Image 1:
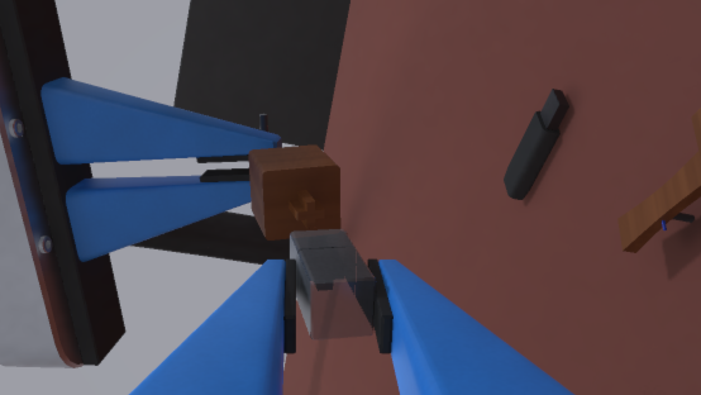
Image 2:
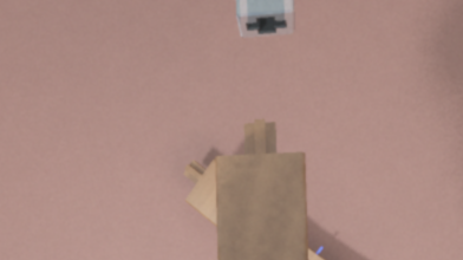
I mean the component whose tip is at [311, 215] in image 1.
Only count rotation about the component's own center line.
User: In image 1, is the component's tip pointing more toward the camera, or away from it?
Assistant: toward

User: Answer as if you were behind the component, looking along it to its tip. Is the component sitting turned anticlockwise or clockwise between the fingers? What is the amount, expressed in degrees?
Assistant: 4 deg anticlockwise
